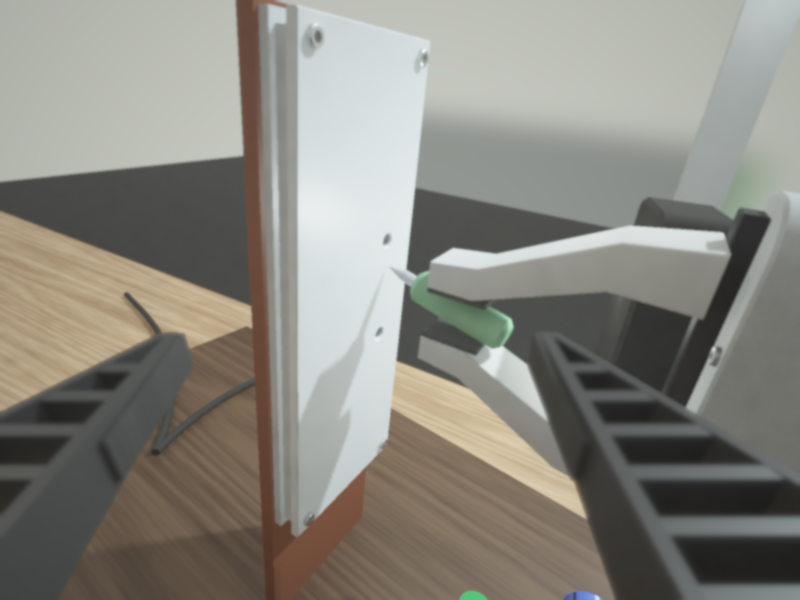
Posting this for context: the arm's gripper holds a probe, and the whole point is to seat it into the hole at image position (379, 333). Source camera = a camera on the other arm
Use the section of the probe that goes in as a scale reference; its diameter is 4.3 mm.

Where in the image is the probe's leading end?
(389, 266)
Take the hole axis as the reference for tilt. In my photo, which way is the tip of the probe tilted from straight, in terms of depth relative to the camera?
Toward the camera
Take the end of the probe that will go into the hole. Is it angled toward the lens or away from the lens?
Toward the lens
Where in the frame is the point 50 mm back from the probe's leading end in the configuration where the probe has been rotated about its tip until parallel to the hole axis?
(517, 307)
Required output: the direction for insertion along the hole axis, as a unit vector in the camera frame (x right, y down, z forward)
[-0.85, -0.30, 0.44]
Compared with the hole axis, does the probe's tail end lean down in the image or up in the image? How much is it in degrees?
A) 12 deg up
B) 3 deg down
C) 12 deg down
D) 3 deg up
C
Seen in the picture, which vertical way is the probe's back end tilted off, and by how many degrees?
Down, 12°
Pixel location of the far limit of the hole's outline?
(382, 334)
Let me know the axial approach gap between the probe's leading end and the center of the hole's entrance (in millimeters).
1 mm
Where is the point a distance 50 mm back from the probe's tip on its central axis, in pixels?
(506, 337)
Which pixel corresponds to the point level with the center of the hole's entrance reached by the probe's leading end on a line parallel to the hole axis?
(386, 265)
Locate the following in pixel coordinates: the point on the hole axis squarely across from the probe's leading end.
(381, 334)
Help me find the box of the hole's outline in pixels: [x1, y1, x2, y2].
[375, 327, 382, 339]
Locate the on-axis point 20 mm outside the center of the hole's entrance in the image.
(422, 351)
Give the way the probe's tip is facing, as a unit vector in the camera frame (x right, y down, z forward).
[-0.80, -0.50, 0.33]
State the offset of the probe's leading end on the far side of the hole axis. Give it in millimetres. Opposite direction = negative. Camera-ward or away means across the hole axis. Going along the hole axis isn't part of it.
-13
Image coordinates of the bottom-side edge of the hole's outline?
(377, 339)
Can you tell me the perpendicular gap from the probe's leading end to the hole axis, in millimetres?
29 mm
